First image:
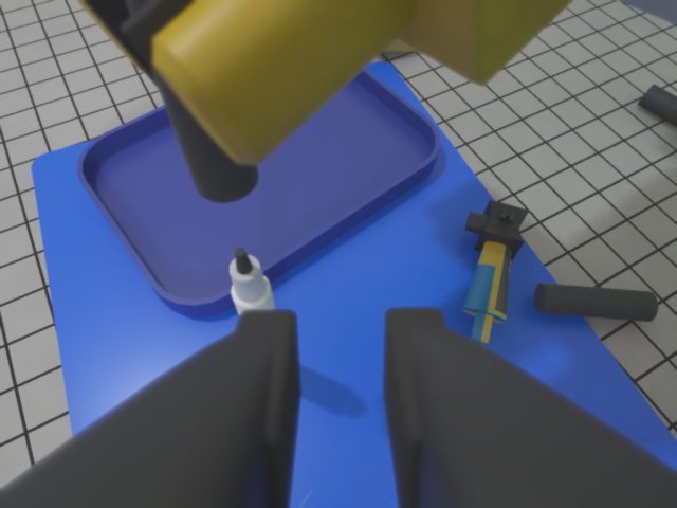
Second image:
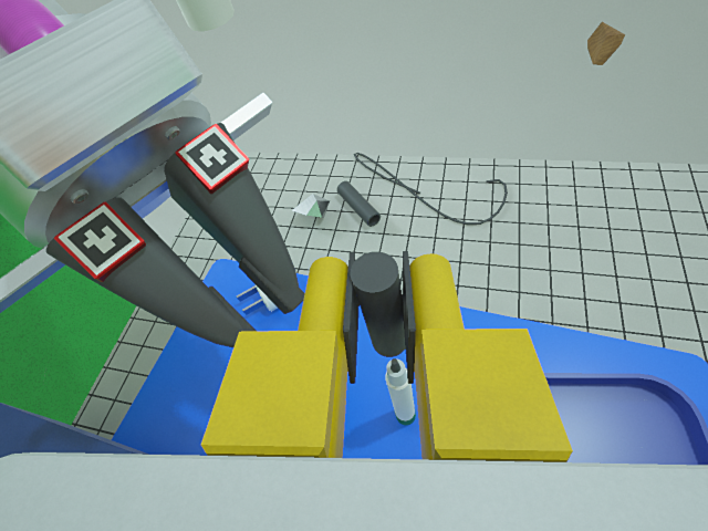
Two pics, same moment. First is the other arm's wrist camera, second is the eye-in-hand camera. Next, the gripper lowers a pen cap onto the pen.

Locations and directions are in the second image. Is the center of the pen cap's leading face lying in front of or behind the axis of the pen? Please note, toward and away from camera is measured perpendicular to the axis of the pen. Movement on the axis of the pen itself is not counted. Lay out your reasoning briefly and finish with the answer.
The second image: bottom at [389, 340], pen at [394, 361]
The first image: bottom at [226, 178], pen at [239, 251]
Let g be the gap along the axis, d the offset away from the second image's camera, and s the offset to the right in the second image
s ≈ 0.0 mm
In the second image it looks 7.3 mm out along the axis: 0.35 g + 0.94 d = 7.3
In the first image it looks 14.7 mm out along the axis: 0.54 g - 0.43 d + 0.72 s = 14.7
Solving: g = 25.8 mm, d = -1.8 mm
Answer: In front
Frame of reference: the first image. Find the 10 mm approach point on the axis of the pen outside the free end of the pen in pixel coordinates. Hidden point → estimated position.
[233, 228]
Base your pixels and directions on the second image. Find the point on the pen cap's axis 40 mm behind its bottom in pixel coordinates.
[376, 281]
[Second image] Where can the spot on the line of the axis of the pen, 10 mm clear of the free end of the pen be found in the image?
[392, 352]
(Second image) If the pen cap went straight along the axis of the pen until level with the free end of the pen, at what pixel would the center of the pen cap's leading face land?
[395, 365]
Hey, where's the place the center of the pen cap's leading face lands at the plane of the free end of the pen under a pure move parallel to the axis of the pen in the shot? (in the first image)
[245, 246]
